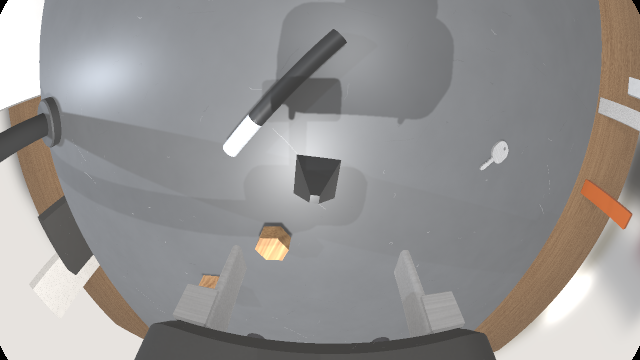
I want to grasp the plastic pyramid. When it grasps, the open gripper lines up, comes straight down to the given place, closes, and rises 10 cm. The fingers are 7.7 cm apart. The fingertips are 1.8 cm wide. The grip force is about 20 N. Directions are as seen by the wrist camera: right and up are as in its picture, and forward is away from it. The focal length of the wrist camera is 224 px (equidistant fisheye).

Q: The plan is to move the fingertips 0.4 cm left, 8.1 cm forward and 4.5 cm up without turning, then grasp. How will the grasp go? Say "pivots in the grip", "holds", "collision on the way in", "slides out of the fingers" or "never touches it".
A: slides out of the fingers
